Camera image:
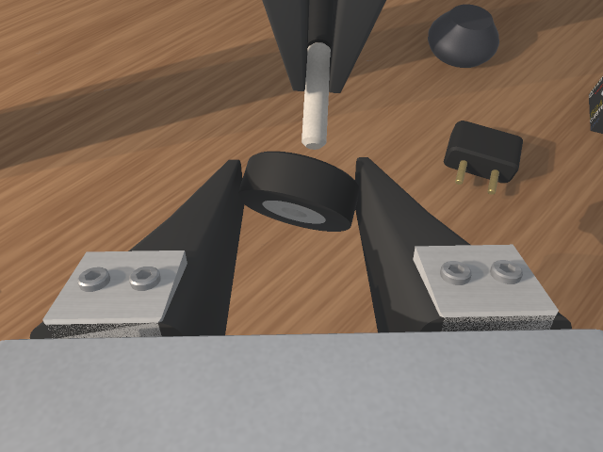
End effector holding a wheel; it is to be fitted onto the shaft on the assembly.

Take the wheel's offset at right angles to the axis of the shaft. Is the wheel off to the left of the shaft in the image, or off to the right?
It's off to the left.
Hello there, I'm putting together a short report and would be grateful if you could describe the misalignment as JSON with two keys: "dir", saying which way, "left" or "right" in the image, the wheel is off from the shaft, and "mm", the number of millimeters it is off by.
{"dir": "left", "mm": 2}
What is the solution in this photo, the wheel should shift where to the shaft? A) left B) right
B
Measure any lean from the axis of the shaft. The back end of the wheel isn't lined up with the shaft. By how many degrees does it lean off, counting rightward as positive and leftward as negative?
-12°
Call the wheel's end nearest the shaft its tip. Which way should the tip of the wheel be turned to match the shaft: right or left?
Left
